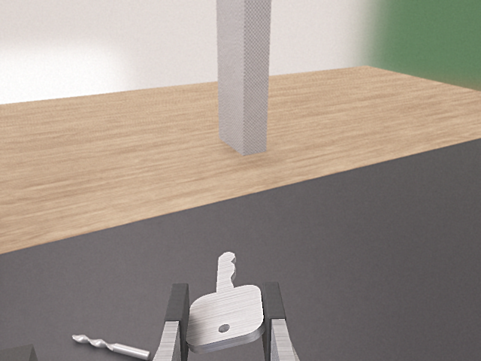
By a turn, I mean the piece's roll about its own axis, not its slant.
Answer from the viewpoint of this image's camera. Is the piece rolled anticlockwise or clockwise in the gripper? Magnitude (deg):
anticlockwise, 16 degrees
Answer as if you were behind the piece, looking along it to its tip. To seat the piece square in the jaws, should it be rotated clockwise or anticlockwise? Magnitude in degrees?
clockwise, 16 degrees
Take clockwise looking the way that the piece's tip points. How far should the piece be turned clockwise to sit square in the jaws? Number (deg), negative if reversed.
16
